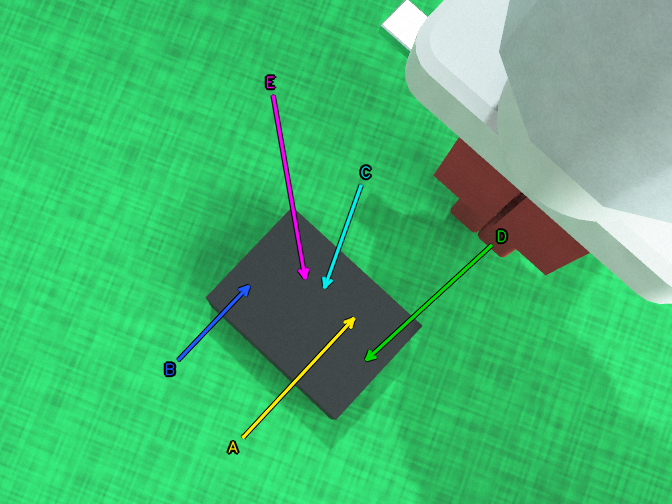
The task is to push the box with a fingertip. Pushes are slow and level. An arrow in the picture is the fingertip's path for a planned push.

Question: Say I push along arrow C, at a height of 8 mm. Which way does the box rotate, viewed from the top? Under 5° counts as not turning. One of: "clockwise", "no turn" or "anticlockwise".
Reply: no turn
